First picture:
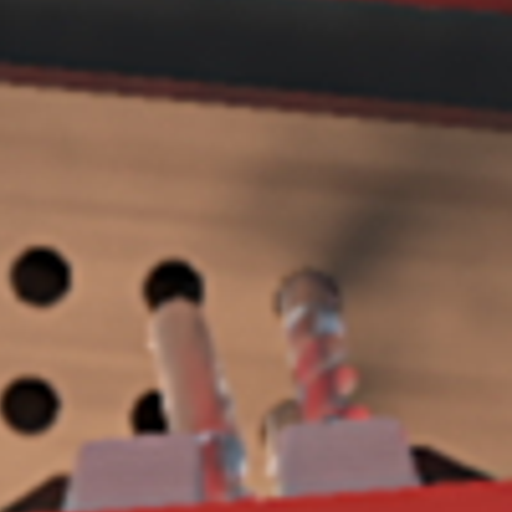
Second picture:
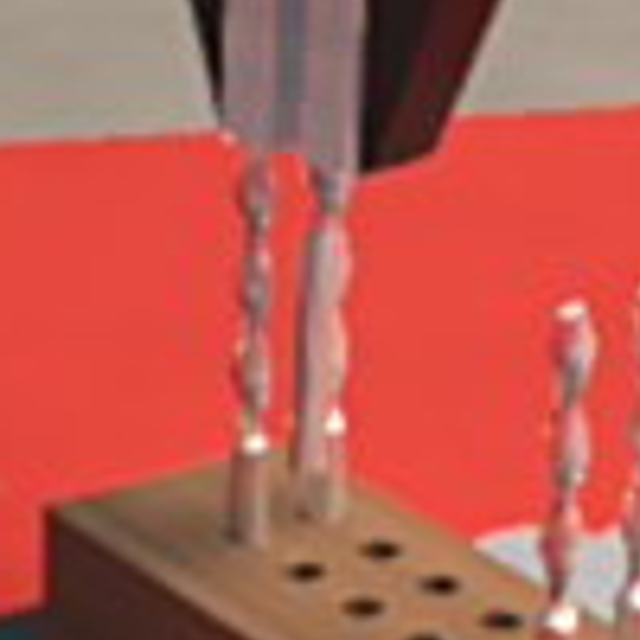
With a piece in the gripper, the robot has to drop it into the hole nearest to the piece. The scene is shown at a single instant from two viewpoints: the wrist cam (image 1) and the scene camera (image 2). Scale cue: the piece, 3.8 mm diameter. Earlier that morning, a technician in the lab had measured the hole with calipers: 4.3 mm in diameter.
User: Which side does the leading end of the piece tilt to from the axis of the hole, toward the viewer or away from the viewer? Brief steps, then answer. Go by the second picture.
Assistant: If it were straight, the piece would be seen about 66° from end-on
It's seen about 75° from end-on
Its back end leans 75 - 66 = 9° away from the viewer, so its leading end points toward the viewer
Answer: Toward
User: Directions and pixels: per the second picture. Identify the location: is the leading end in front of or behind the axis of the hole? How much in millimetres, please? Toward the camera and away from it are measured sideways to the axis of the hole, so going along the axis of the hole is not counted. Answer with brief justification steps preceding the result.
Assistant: Leading end at (306,472), hole at (302,570)
Gap along the axis ≈ 10.3 mm
Pushed straight in, it lands at (303,567)
Its miss has a component of 2.9 px away from the viewer
Scale that way ≈ 4.39 px/mm
Offset = 2.9 / 4.39 = 0.7 mm
Answer: Behind, 0.7 mm
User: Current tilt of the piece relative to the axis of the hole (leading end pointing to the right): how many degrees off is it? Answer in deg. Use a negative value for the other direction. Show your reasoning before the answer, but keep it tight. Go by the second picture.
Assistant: Leading end at (306,472)
20 mm back along its center line: (317,273)
If it were straight, that would be at (311,282)
The difference has a component of 6.0 px to the right
At about 10.56 px/mm, that's 6.0 / 10.56 = 0.6 mm
Its back end leans asin(0.6 / 20) = 2° that way, so its leading end points to the left
Answer: -2
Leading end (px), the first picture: (177,326)
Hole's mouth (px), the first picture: (173,289)
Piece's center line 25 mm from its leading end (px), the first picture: (214,472)
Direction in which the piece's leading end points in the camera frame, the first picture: [-0.05, -0.33, 0.94]
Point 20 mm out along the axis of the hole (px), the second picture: (307,383)
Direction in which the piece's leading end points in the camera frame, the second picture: [-0.01, 0.98, 0.22]
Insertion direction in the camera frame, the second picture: [0.04, 0.93, 0.36]
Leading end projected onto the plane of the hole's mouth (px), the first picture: (179,297)
